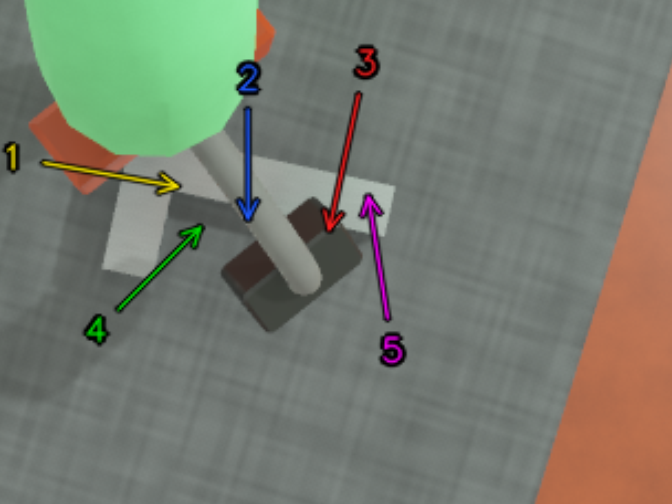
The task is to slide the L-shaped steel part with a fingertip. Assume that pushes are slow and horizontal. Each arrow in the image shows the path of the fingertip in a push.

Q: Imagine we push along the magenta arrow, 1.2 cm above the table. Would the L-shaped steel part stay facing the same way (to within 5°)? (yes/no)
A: no
